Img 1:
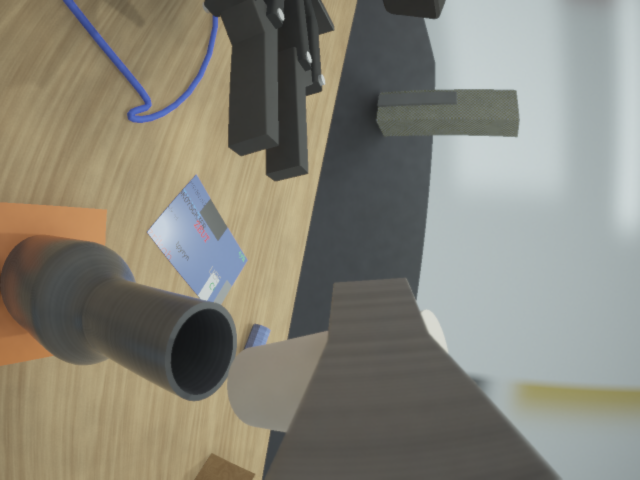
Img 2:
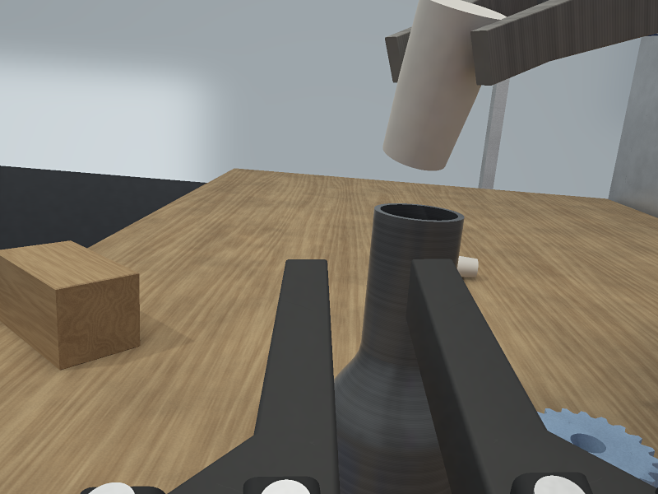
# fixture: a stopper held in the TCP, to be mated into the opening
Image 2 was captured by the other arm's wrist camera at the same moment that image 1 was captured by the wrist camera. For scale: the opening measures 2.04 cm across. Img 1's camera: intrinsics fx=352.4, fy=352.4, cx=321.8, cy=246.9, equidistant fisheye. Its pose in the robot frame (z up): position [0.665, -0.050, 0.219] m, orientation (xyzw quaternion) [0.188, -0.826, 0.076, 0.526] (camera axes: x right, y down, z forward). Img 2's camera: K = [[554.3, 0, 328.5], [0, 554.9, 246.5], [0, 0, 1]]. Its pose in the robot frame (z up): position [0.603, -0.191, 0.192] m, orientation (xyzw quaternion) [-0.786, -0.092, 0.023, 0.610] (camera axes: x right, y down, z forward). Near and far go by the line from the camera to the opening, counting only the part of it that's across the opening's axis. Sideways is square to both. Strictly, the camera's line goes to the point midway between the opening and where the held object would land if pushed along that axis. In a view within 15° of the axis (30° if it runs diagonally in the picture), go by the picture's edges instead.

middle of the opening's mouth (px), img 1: [204, 352]
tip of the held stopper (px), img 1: [257, 386]
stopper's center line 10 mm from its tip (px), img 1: [295, 386]
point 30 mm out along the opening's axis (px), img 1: [324, 389]
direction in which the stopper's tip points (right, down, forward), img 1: [-0.83, 0.25, 0.50]
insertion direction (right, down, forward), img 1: [-0.90, -0.07, 0.43]
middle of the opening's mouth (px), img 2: [418, 211]
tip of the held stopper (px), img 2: [414, 155]
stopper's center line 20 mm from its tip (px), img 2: [439, 81]
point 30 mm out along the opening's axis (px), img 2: [432, 93]
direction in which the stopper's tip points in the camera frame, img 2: [-0.23, 0.82, 0.52]
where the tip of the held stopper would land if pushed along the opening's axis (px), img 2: [408, 208]
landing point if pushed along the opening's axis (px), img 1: [208, 369]

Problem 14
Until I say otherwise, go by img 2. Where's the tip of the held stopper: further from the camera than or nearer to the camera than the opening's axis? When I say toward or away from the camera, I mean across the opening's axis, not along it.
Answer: further

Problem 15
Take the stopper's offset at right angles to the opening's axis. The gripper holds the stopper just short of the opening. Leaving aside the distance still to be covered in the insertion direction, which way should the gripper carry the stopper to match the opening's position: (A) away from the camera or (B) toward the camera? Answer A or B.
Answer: B

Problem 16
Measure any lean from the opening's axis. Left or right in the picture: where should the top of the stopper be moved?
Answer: Left

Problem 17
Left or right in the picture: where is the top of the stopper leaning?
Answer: Right

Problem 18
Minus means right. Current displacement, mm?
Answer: 3 mm

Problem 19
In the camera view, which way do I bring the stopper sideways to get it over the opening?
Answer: To the right

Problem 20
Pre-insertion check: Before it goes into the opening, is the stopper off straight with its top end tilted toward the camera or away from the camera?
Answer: Its top end is tilted 16° toward the camera.
